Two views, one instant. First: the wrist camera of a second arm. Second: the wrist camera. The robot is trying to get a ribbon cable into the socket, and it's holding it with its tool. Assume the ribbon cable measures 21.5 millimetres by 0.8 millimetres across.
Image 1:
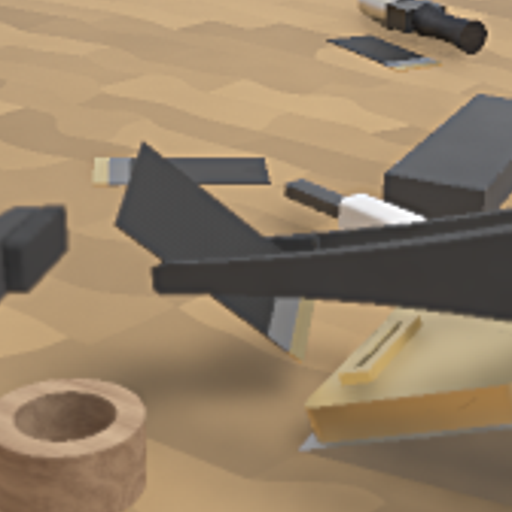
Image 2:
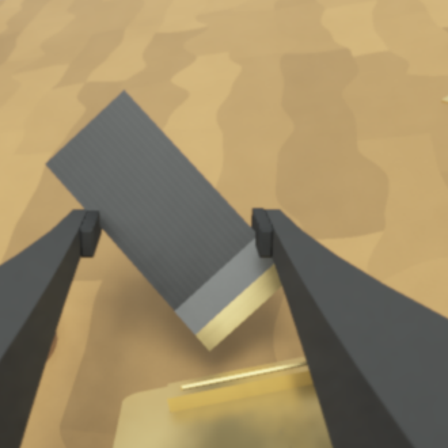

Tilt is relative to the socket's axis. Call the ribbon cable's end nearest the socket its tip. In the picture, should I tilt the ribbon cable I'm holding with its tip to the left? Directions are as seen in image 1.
Yes
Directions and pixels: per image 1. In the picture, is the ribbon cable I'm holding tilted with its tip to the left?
No
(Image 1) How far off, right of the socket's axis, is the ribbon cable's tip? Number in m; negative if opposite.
-0.0120
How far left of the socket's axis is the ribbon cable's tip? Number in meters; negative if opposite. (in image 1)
0.0120
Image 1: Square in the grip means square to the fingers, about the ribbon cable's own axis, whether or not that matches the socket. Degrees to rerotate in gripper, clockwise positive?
-11°
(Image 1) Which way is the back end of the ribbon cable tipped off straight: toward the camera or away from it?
The back end is tipped toward the camera.
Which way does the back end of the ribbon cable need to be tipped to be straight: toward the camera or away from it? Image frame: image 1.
The back end needs to be tipped away from the camera.
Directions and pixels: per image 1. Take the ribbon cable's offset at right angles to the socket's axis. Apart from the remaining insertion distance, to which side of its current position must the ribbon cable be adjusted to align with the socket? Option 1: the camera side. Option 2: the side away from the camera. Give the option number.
1
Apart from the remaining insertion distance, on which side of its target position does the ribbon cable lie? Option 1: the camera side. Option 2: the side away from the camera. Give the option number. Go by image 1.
2
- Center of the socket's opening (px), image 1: (380, 343)
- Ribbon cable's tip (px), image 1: (310, 320)
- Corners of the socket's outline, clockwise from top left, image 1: (398, 322), (403, 321), (361, 366), (355, 366)
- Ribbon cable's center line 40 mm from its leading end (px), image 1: (164, 209)
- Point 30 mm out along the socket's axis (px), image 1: (336, 201)
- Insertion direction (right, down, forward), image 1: [0.27, 0.93, 0.25]
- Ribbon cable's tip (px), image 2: (252, 312)
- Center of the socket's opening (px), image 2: (246, 375)
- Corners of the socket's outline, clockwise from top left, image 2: (182, 386), (309, 361), (311, 363), (182, 389)
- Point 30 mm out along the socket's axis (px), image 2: (210, 203)
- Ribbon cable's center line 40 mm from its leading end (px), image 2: (113, 159)
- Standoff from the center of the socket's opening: 0.0057 m
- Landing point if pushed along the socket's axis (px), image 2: (257, 341)
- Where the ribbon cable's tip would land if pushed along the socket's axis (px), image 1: (318, 345)
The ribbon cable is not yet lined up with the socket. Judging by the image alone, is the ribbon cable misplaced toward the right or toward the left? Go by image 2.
Toward the right
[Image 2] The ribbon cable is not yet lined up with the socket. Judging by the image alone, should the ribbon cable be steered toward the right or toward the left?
Toward the left
